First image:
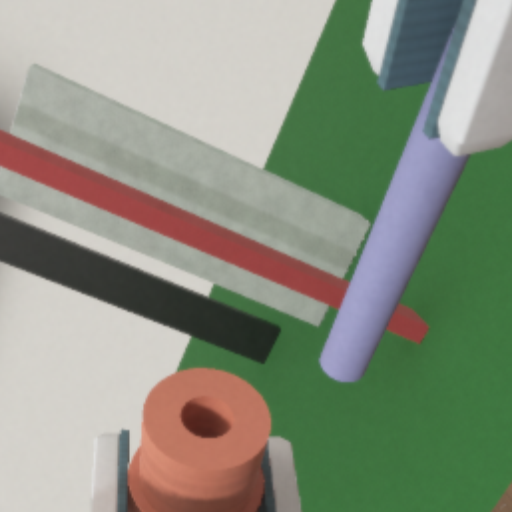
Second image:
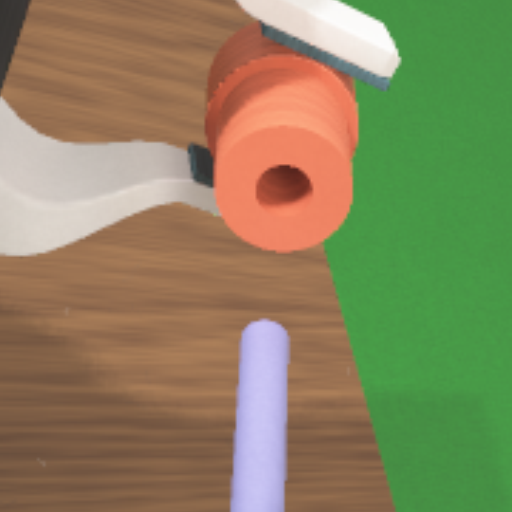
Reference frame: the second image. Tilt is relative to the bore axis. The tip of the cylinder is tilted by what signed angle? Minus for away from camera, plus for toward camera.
+2°

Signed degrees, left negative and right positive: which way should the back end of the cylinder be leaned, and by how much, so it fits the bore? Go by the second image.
+2°

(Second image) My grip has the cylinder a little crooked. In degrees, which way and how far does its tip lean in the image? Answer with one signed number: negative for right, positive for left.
-2°

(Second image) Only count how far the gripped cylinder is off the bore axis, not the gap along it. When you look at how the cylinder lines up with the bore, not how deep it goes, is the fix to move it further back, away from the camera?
No

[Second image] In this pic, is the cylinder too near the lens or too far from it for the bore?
Too far

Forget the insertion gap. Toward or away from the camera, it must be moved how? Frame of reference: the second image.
Toward the camera

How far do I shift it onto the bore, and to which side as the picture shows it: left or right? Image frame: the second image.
2.8 mm to the right

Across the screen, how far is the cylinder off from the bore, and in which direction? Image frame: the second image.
2.8 mm to the left
